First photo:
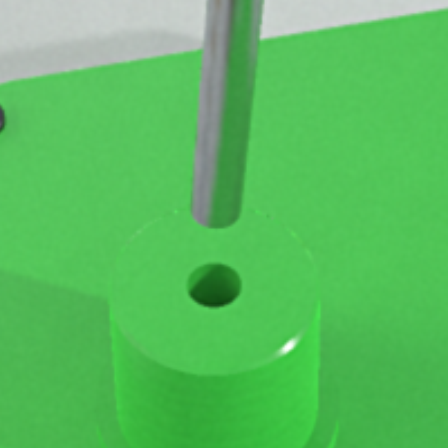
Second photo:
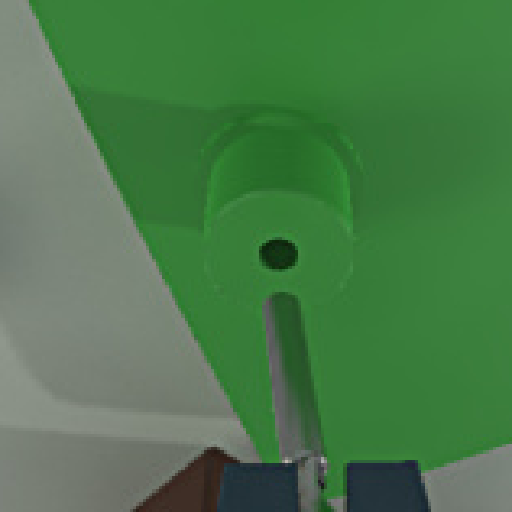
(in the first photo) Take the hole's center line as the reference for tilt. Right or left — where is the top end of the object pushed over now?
It is pushed over to the right.
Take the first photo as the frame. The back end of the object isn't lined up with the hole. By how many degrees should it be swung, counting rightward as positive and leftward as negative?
-4°
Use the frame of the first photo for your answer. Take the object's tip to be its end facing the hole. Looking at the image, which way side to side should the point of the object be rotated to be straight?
Right
